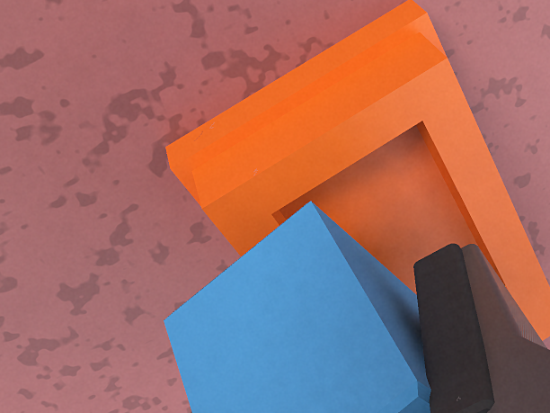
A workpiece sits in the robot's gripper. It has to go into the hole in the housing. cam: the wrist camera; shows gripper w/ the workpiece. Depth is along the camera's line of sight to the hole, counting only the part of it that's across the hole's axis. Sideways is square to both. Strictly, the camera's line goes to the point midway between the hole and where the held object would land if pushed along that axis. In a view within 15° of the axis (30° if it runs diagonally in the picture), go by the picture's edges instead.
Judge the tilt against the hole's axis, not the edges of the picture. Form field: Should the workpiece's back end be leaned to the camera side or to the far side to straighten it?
The back end should be leaned 10° to the camera side.
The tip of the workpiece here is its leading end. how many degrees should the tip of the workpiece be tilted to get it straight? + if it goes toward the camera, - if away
-10°
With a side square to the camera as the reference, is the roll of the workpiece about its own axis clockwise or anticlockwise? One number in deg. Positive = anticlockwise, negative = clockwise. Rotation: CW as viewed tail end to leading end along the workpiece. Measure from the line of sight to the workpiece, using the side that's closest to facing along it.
15
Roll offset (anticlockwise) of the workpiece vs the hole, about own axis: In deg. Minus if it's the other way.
9
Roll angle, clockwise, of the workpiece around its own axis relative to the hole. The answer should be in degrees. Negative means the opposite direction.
-9
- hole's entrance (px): (415, 276)
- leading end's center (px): (333, 323)
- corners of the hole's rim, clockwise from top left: (271, 214), (422, 120), (525, 324), (409, 400)
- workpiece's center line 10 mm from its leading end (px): (366, 385)
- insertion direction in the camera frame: [-0.33, -0.44, 0.83]
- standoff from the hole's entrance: 4.4 mm
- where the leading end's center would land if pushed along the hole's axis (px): (323, 300)
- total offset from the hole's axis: 13.8 mm
